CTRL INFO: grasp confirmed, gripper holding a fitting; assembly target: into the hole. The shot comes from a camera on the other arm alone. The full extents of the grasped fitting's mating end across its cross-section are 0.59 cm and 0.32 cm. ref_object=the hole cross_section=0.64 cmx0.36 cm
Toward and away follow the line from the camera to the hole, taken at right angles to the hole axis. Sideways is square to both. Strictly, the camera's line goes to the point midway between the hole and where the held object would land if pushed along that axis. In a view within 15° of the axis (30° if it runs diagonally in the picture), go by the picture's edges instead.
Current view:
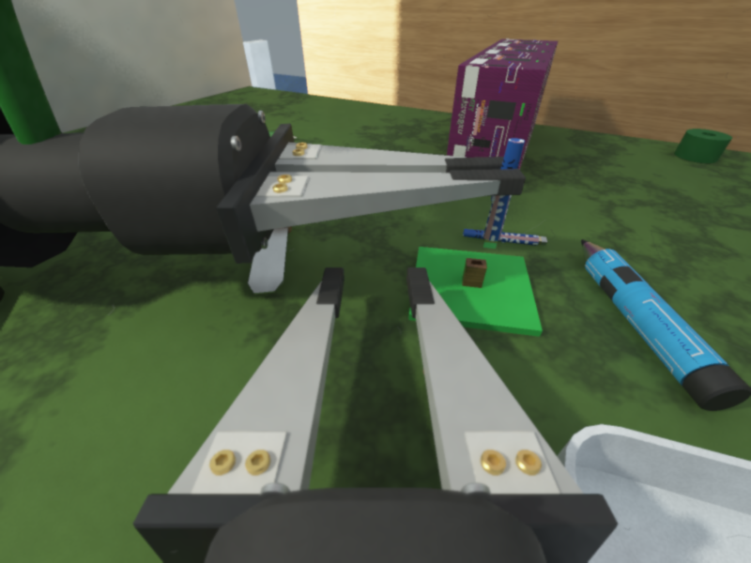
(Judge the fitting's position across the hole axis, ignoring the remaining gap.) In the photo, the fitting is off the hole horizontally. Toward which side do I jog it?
The left side
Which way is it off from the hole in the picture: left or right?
Right
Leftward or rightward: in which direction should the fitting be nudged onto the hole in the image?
Leftward
